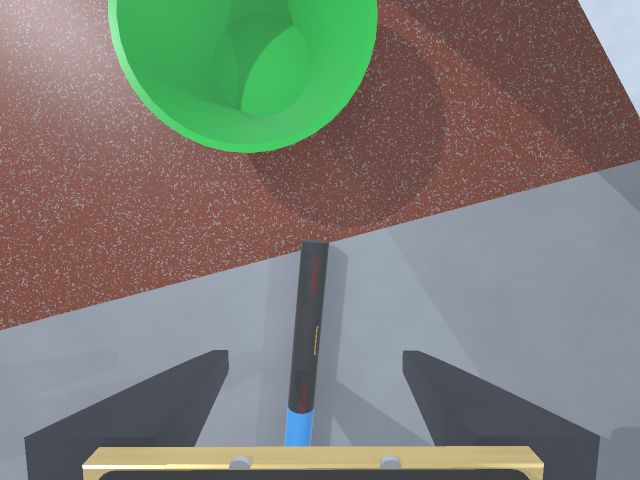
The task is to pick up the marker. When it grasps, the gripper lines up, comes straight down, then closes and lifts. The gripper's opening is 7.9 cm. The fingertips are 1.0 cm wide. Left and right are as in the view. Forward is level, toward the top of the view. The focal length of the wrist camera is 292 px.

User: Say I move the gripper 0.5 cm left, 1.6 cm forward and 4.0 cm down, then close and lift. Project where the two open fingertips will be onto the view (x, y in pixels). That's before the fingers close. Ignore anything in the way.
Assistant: (239, 299) and (374, 299)

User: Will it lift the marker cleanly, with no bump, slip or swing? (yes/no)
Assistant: yes

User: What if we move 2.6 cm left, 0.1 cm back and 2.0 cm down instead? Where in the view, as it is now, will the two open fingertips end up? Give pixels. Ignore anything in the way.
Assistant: (191, 343) and (342, 343)

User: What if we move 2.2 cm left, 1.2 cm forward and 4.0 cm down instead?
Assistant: (210, 306) and (345, 307)

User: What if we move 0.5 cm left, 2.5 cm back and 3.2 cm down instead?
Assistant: (237, 373) and (376, 373)
